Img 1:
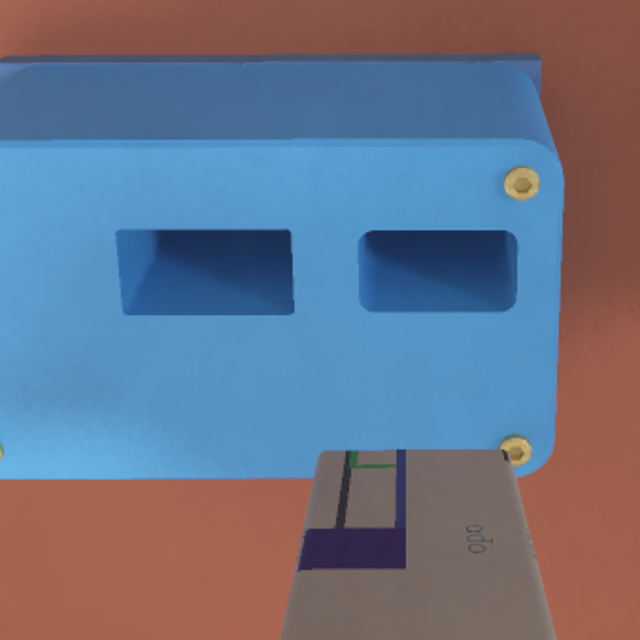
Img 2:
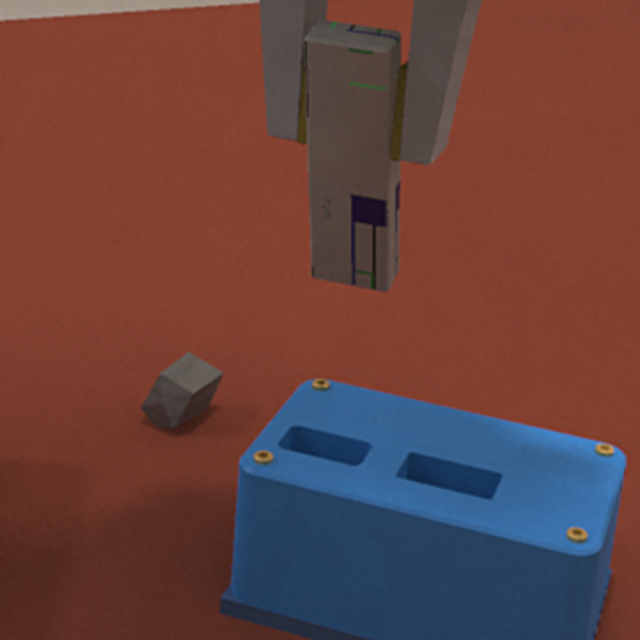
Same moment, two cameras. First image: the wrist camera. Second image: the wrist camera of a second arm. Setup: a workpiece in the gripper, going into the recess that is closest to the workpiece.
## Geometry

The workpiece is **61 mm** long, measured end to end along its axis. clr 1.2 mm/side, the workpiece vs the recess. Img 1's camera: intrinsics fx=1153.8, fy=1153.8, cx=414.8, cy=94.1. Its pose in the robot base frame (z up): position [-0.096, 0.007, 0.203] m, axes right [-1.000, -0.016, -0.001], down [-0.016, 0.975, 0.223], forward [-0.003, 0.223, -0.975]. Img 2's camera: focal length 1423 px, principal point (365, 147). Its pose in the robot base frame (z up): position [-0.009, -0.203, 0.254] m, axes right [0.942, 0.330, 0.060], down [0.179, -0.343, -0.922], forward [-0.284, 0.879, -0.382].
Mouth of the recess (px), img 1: (437, 271)
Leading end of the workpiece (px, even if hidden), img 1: (414, 495)
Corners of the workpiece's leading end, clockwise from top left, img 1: (324, 454), (503, 453), (503, 537), (325, 538)
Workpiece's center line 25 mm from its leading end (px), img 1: (417, 631)
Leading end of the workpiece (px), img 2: (355, 274)
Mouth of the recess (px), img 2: (325, 445)
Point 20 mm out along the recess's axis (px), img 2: (331, 368)
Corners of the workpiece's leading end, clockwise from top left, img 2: (326, 257), (396, 271), (385, 292), (313, 278)
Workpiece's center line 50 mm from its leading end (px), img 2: (353, 80)
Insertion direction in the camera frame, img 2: [-0.09, 0.95, 0.31]
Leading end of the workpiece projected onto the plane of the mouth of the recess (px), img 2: (340, 444)
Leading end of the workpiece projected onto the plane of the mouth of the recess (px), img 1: (414, 286)

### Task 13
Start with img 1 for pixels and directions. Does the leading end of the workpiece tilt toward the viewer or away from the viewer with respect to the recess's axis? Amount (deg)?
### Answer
Away, 15 degrees

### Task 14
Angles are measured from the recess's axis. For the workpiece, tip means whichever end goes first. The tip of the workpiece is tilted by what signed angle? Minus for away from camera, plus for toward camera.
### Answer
-15°

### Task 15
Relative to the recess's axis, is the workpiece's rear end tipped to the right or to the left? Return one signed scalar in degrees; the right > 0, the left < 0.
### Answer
1

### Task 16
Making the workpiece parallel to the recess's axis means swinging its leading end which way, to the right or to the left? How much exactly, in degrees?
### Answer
Right, 1 degree

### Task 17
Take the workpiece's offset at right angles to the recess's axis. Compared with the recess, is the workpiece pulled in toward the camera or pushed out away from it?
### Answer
Pushed out
